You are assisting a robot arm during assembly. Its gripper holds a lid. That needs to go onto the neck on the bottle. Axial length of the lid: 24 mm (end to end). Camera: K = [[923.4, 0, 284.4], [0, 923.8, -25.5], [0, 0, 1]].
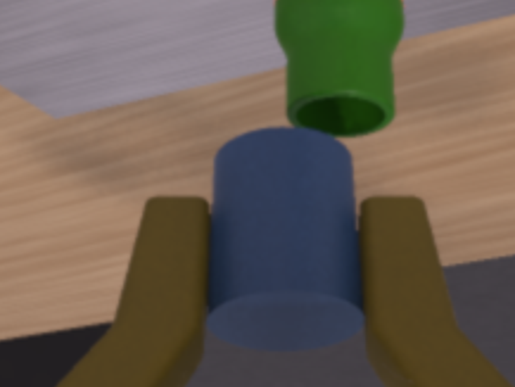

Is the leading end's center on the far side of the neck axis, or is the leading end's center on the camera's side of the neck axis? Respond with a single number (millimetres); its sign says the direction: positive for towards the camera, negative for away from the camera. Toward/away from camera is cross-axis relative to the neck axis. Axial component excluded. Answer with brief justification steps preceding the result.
Leading end at (283, 163), neck at (340, 116)
Gap along the axis ≈ 10.5 mm
Pushed straight on, it lands at (284, 98)
Its miss has a component of 17.9 px towards the camera
Scale that way ≈ 2.82 px/mm
Offset = 17.9 / 2.82 = 6.3 mm
Answer: +6.3

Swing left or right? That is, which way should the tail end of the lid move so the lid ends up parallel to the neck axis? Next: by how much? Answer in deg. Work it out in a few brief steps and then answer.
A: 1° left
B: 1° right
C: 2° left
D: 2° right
Leading end at (283, 163)
20 mm back along its center line: (285, 296)
If it were straight, that would be at (280, 303)
The difference has a component of 5.6 px right
At about 7.49 px/mm, that's 5.6 / 7.49 = 0.7 mm
Its tail end leans asin(0.7 / 20) = 2° that way, so its leading end points left
Answer: C

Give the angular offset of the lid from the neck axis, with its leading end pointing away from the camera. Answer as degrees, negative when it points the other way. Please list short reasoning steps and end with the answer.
If it were straight, the lid would be seen about 68° from end-on
It's seen about 60° from end-on
Its tail end leans 68 - 60 = 8° towards the camera, so its leading end points away from the camera
Answer: +8
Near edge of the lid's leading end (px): (281, 125)
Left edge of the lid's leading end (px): (213, 164)
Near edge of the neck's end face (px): (341, 91)
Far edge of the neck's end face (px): (339, 139)
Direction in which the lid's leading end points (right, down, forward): [-0.02, -0.75, 0.66]
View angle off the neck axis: 65°
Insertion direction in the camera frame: [0.02, -0.83, 0.56]
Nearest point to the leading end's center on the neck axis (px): (341, 179)
